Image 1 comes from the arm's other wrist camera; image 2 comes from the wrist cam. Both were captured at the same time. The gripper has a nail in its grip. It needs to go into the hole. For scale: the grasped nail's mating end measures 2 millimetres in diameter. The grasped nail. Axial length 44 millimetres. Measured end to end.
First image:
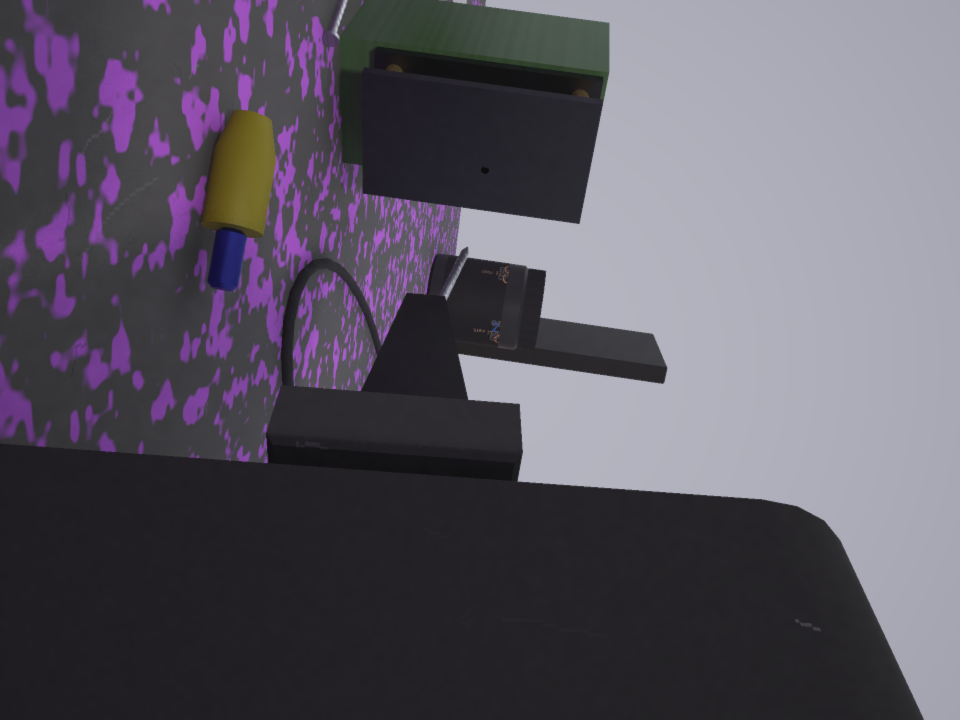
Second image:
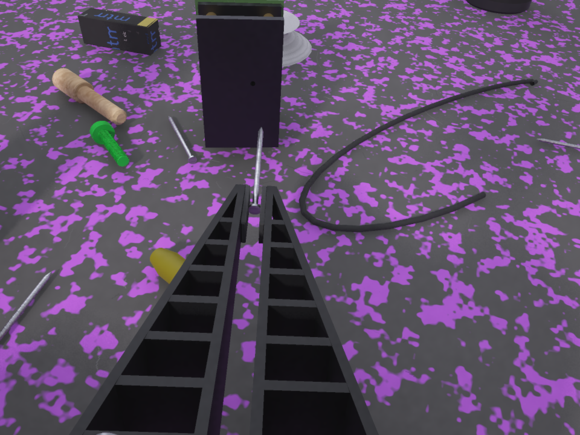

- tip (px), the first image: (467, 247)
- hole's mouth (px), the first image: (484, 170)
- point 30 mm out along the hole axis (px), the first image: (470, 227)
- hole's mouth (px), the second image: (252, 83)
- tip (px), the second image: (261, 127)
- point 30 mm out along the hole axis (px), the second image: (255, 119)
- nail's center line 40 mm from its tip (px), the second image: (255, 201)
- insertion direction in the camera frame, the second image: [-0.09, -0.68, 0.73]
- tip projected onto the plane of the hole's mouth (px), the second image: (257, 83)
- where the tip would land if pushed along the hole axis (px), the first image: (484, 176)
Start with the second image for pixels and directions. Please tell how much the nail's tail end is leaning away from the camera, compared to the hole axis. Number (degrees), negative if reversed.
5.1
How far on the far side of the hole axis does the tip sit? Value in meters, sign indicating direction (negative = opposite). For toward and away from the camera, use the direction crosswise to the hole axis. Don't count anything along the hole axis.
0.0001
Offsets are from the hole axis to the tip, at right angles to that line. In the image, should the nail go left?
Yes
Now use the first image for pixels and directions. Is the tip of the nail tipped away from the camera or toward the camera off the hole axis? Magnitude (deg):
away, 4.7°
